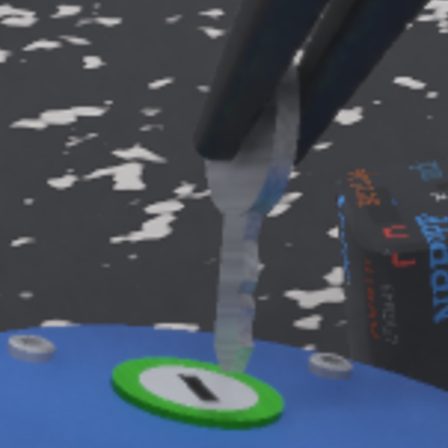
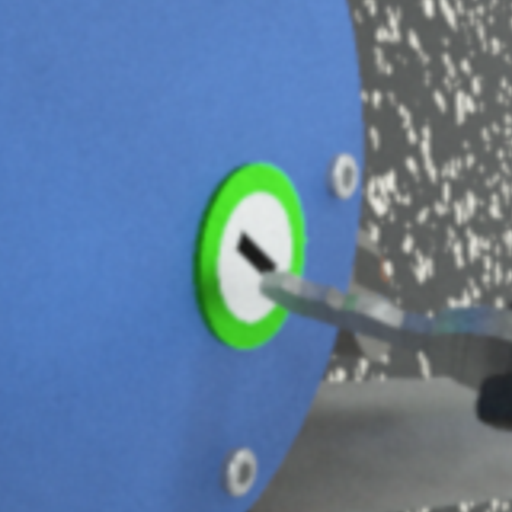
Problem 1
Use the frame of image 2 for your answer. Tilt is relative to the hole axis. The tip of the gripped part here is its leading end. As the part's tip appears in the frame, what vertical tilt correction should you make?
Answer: Tip tilted down

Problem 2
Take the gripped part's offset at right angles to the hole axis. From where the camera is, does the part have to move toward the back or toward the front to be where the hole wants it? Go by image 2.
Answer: back

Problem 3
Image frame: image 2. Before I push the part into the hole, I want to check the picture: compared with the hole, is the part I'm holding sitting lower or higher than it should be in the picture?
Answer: lower

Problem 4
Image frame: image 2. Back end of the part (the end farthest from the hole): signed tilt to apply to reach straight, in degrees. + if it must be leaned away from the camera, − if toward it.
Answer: -18°
